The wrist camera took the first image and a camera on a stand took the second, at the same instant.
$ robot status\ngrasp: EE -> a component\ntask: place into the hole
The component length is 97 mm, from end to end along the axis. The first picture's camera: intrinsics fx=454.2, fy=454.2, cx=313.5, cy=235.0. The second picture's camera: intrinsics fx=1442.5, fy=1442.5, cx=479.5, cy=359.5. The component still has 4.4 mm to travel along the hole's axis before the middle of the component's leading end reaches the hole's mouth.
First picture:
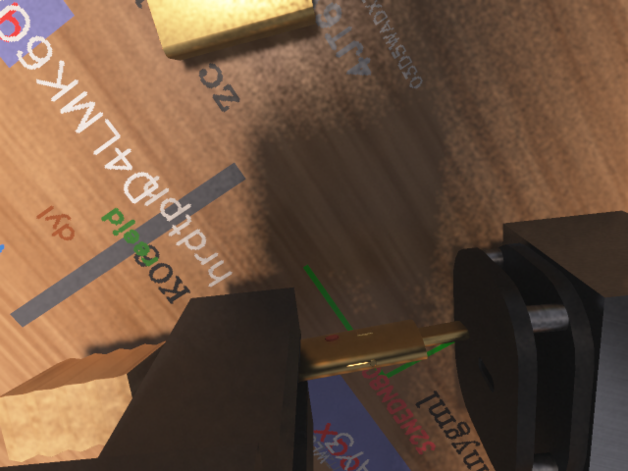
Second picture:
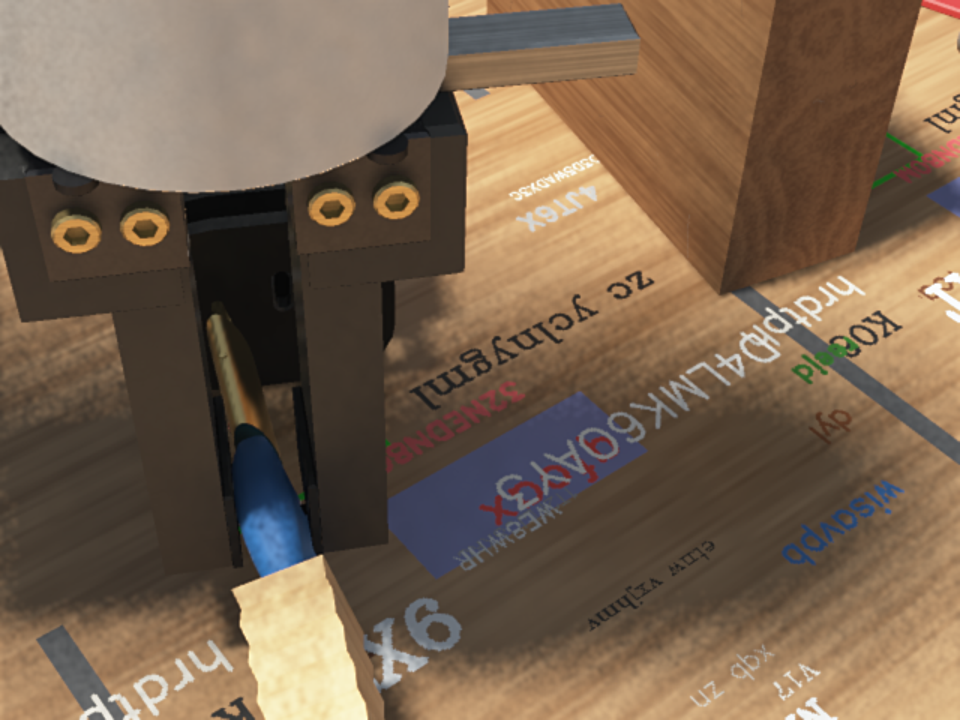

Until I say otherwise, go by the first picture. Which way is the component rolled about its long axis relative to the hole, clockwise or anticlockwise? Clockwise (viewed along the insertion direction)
anticlockwise

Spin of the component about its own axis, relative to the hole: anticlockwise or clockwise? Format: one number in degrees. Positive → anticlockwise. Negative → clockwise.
14.1

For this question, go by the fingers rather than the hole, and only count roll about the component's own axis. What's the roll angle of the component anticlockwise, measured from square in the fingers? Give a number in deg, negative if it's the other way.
14.0

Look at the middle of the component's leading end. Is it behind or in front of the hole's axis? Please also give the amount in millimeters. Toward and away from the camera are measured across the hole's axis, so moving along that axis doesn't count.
6.1 mm in front

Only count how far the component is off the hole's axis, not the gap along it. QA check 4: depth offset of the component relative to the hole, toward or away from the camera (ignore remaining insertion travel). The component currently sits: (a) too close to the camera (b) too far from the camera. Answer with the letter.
a

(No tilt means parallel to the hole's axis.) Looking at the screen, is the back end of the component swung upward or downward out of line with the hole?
downward

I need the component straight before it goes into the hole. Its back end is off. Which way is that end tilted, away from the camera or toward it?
Away from the camera.

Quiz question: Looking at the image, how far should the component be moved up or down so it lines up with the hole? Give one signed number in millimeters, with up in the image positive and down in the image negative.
-9.6 mm

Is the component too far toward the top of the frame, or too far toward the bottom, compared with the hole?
Too far toward the top
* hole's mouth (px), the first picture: (485, 374)
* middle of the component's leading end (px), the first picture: (464, 329)
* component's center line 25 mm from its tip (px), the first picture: (347, 350)
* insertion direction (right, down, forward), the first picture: [0.99, -0.11, -0.04]
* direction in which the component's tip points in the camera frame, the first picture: [0.98, -0.20, -0.07]
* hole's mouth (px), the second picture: (282, 291)
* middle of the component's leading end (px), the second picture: (222, 316)
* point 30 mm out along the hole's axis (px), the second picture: (301, 407)
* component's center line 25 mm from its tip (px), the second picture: (247, 412)
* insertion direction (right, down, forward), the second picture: [-0.20, -0.69, 0.70]
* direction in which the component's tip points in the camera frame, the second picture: [-0.29, -0.68, 0.68]
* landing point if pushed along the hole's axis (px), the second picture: (220, 299)
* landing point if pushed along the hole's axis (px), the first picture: (485, 327)

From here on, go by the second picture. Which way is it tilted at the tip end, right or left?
left
